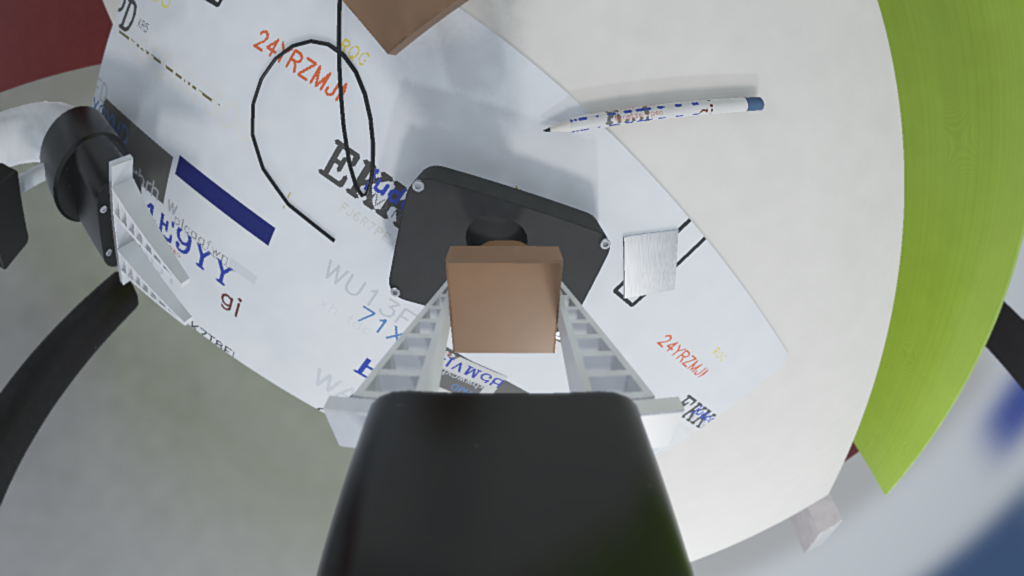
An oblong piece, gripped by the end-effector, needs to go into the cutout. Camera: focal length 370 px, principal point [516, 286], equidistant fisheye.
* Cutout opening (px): [496, 239]
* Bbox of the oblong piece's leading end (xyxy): [476, 241, 532, 278]
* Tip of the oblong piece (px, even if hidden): [504, 260]
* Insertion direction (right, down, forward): [-0.04, -0.53, 0.85]
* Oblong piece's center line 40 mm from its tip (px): [504, 301]
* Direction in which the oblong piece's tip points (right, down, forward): [-0.03, -0.47, 0.88]

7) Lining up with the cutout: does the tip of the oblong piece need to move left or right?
Left

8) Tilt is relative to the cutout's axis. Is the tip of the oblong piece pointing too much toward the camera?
No

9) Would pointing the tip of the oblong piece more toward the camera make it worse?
No
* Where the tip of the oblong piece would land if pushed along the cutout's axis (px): [504, 241]

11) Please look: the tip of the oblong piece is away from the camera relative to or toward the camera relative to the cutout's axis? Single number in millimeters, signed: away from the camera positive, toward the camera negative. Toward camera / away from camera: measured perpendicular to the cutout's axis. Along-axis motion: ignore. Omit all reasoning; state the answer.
1.2
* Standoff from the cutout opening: 21.3 mm

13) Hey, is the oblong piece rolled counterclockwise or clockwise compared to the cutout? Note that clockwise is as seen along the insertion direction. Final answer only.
Counterclockwise

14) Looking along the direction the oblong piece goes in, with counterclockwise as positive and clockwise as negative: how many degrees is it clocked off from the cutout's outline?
18°
